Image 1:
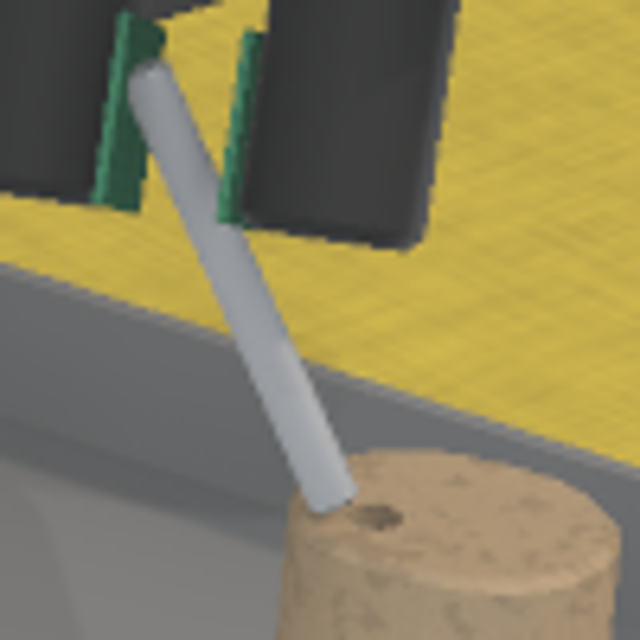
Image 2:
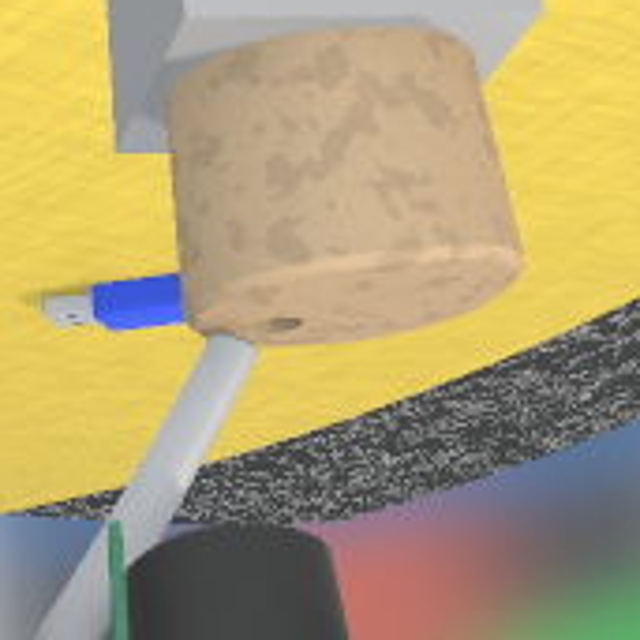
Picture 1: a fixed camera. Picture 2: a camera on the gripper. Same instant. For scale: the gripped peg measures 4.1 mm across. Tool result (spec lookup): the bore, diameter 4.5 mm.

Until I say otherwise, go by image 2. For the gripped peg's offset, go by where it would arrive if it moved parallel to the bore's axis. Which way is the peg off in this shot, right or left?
It's off to the left.
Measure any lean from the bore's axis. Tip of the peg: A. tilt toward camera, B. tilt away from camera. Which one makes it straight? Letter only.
A
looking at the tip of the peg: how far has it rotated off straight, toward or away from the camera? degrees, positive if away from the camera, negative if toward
+7°
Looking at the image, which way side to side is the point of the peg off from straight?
Right
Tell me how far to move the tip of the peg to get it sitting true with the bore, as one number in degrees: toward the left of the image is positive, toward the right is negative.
28°
